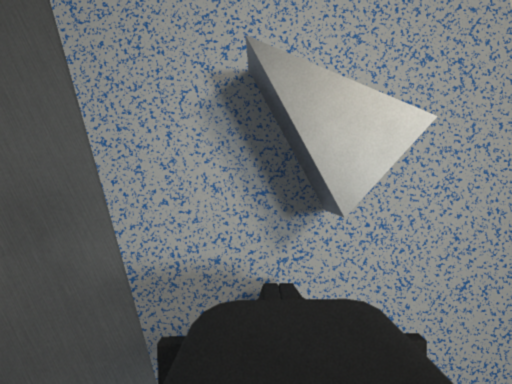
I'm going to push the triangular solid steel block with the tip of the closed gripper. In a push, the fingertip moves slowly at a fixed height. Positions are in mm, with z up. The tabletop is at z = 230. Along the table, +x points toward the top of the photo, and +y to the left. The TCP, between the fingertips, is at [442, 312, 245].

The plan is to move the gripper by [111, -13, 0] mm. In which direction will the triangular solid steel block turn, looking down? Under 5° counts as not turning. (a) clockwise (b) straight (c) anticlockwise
a

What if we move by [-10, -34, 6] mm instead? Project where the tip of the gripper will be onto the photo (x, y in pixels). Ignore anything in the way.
[346, 319]

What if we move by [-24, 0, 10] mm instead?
[279, 349]

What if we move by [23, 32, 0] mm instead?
[216, 251]
